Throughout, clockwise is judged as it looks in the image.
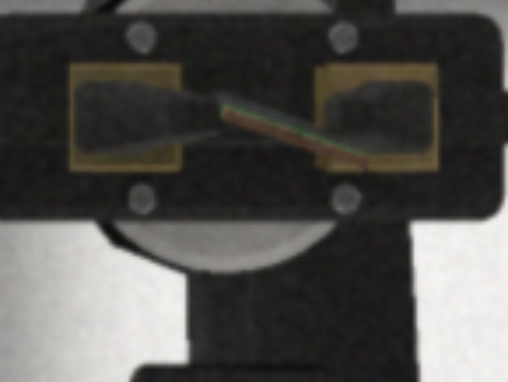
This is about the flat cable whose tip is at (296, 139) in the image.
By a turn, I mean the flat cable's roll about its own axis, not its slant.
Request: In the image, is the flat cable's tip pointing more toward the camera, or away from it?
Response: toward

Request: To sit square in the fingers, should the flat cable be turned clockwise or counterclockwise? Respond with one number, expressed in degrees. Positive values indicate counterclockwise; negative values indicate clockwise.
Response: 19
